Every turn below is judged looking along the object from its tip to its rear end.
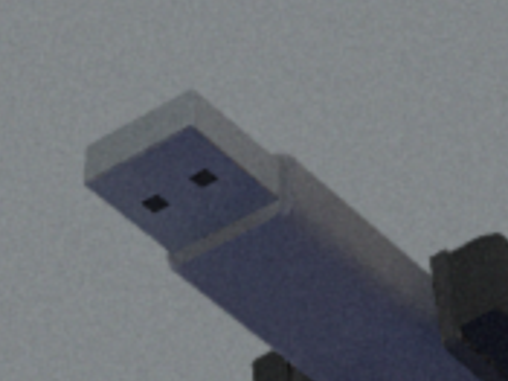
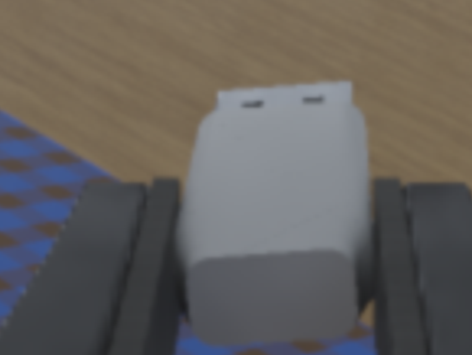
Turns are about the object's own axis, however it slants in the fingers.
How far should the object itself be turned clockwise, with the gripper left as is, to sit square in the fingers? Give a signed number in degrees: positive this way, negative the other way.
-5

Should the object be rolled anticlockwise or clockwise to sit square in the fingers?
Anticlockwise

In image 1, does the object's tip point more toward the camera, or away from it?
Toward
